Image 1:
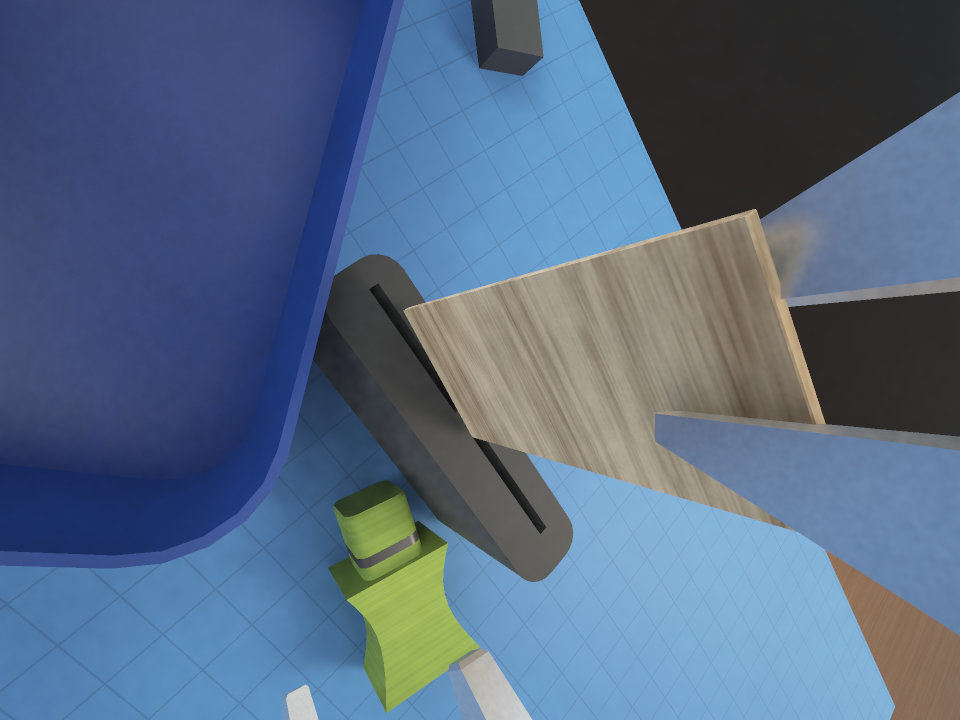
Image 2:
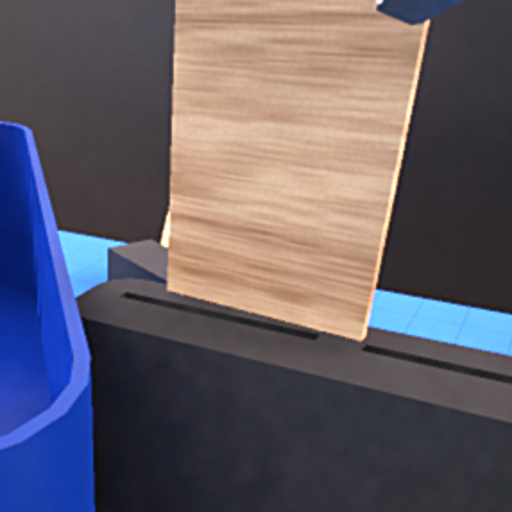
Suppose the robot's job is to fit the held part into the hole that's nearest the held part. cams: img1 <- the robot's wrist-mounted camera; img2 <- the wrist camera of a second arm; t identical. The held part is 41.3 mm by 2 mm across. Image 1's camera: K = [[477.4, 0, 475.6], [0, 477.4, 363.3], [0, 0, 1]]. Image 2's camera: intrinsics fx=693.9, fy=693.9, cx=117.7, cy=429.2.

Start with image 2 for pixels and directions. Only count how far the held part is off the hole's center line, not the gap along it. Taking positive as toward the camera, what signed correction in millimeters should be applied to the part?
-2 mm
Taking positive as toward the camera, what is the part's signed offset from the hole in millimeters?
+2 mm
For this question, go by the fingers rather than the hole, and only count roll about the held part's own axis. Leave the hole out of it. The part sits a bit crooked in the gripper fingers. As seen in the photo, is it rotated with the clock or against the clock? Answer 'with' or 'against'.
against
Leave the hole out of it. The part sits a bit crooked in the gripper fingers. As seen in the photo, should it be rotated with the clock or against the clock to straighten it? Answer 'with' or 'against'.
with
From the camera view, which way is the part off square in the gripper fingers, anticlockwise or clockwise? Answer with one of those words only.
anticlockwise
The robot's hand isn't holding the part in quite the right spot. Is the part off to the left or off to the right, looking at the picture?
It's off to the right.
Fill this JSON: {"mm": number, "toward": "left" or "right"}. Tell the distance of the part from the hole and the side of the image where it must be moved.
{"mm": 9, "toward": "left"}
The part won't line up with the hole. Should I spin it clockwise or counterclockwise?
Spin it 6° counterclockwise.
